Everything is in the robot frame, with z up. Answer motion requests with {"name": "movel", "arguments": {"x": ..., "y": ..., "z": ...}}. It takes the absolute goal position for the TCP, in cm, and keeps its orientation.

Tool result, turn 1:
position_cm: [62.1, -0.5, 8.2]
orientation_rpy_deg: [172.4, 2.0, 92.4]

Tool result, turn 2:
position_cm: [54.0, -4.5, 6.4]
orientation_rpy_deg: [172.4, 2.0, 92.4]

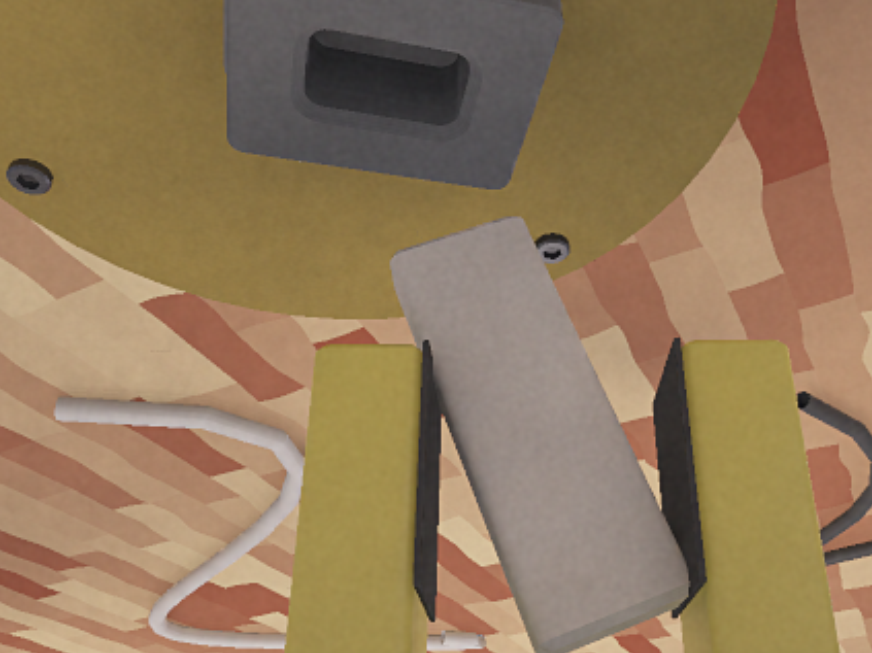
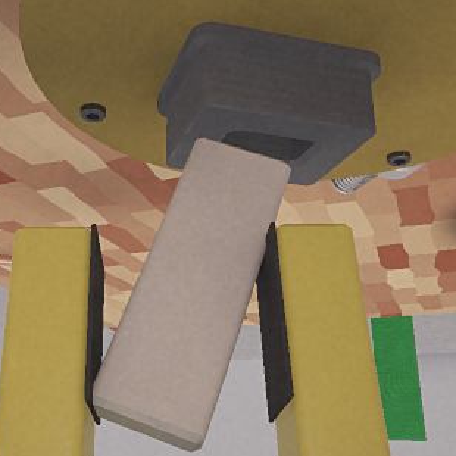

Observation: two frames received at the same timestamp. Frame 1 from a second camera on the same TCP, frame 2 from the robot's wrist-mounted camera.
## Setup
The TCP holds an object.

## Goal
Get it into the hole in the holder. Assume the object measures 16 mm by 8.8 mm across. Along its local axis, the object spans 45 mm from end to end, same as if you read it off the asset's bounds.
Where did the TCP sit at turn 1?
[62.1, -0.5, 8.2]

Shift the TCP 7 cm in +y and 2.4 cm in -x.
{"name": "movel", "arguments": {"x": 51.6, "y": 2.5, "z": 6.4}}

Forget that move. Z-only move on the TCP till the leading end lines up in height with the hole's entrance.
{"name": "movel", "arguments": {"x": 54.0, "y": -4.5, "z": 5.4}}

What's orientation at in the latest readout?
[172.4, 2.0, 92.4]
